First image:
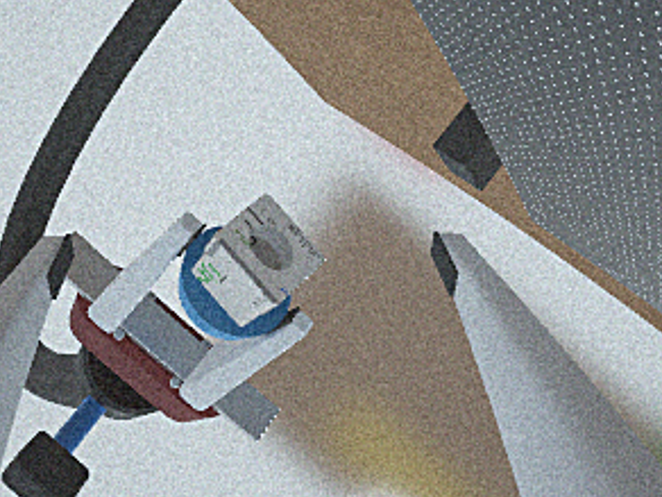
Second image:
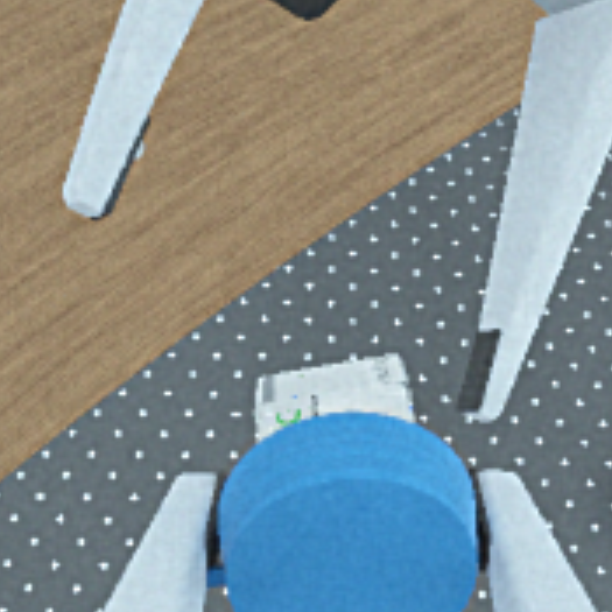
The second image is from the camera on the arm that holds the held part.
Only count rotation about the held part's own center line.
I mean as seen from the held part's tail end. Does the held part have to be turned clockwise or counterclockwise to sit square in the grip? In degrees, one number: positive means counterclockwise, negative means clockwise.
-9
